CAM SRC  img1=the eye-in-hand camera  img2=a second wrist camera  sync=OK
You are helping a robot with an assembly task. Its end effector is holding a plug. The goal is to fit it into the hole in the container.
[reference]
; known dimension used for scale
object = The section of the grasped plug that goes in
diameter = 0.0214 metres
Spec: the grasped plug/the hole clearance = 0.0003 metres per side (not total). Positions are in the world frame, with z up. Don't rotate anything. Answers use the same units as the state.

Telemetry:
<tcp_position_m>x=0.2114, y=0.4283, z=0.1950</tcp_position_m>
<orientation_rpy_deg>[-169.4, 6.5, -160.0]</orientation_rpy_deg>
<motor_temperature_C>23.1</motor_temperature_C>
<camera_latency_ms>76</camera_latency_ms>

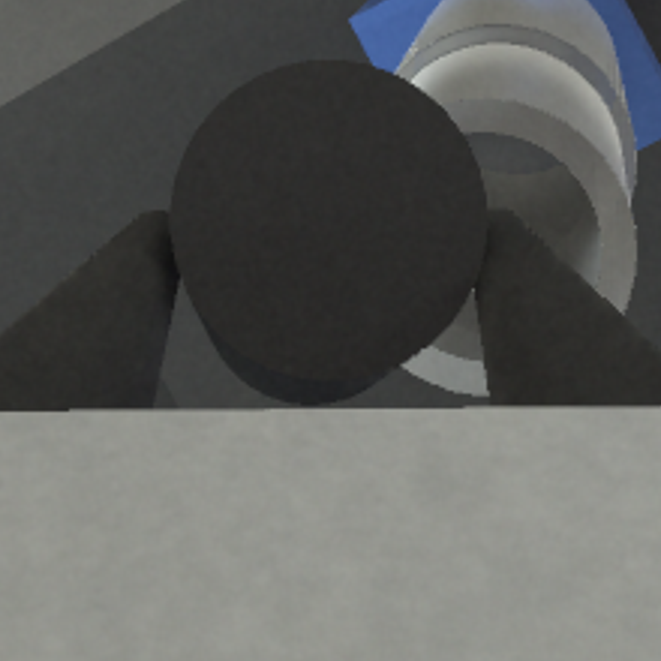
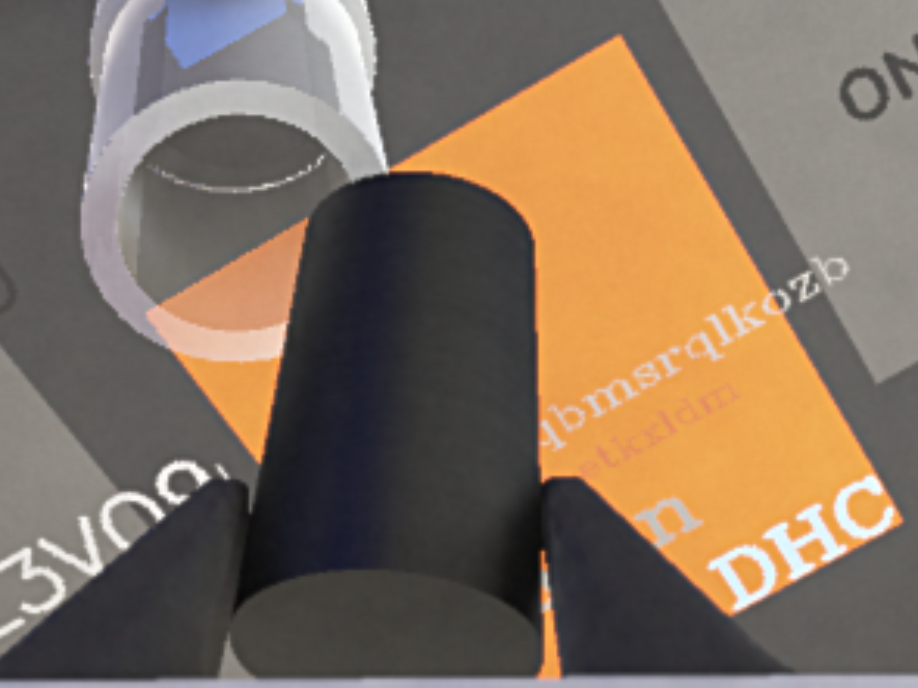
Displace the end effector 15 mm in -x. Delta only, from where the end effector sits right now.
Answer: x=-0.0150, y=0.0000, z=0.0000
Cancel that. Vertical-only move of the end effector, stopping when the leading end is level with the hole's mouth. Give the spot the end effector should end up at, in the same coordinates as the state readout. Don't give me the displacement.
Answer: x=0.2114, y=0.4283, z=0.1852
